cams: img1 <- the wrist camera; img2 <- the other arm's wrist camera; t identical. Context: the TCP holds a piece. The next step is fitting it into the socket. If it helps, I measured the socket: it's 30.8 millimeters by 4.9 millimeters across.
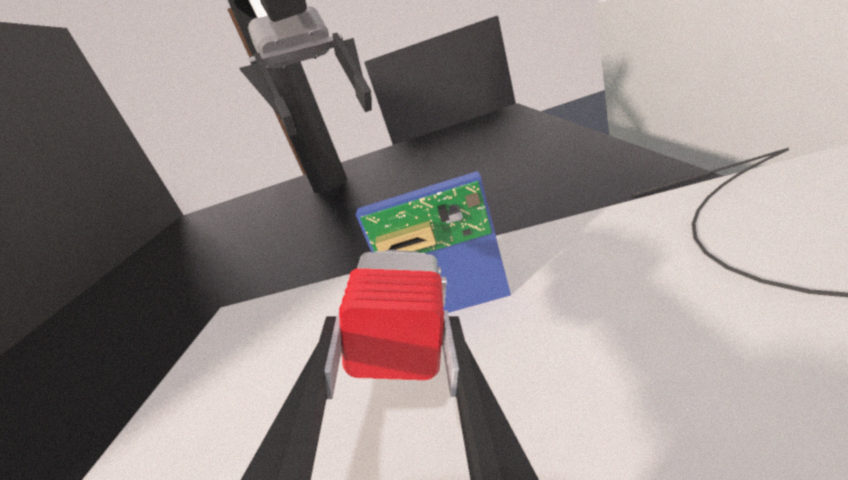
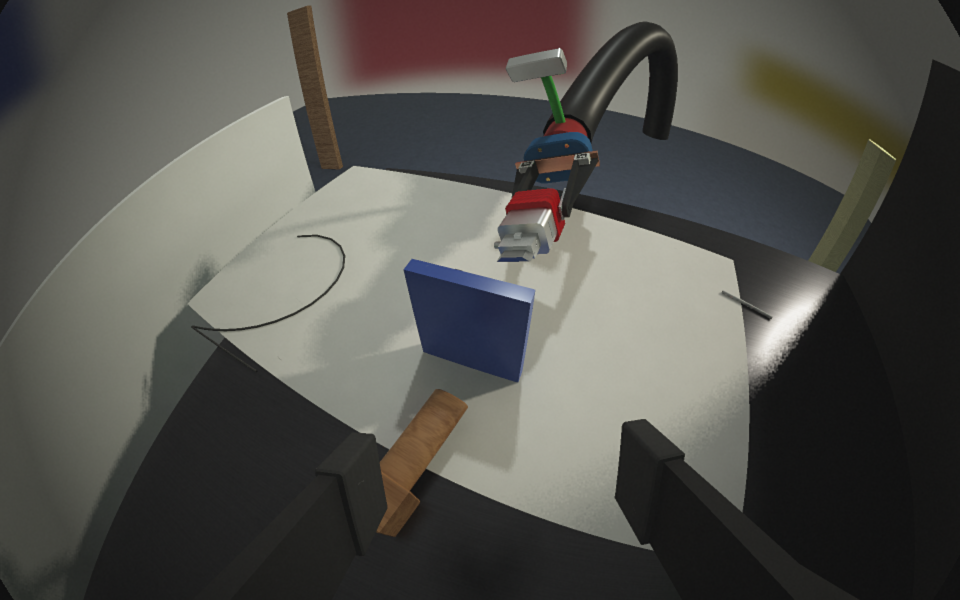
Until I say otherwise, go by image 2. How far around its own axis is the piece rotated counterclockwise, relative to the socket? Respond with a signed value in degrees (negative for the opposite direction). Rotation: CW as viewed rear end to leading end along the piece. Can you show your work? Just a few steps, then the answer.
Across its leading end, its midline runs from (496, 259) to (528, 259)
Matched to the socket, that would run from (495, 255) to (528, 264)
So it's rolled about 20° clockwise
=> -20
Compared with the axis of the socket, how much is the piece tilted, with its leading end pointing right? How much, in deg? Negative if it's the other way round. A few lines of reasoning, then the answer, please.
Leading end at (512, 259)
50 mm back along its center line: (530, 225)
If it were straight, that would be at (528, 225)
The difference has a component of 2.6 px right
At about 1.13 px/mm, that's 2.6 / 1.13 = 2.3 mm
Its rear end leans asin(2.3 / 50) = 3° that way, so its leading end points left
=> -3
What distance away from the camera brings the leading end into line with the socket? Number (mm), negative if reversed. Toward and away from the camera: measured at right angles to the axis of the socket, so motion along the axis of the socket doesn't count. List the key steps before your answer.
Image 2: leading end at (512, 259), socket at (499, 293)
Image 1: leading end at (401, 253), socket at (405, 243)
Let g be the gap along the axis, d the offset away from image 2's camera, and s the offset to the right in image 2
s ≈ -2.4 mm
In image 2 it looks 28.2 mm out along the axis: 0.75 g - 0.66 d = 28.2
In image 1 it looks 6.0 mm out along the axis: 0.44 g + 0.74 d + 0.51 s = 6.0
Solving: g = 30.3 mm, d = -8.3 mm
=> 8.3
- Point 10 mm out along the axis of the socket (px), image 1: (405, 250)
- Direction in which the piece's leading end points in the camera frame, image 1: [0.00, -0.45, 0.90]
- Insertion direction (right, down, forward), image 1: [-0.04, -0.43, 0.90]
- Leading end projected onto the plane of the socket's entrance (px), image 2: (499, 285)
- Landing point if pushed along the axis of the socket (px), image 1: (401, 233)
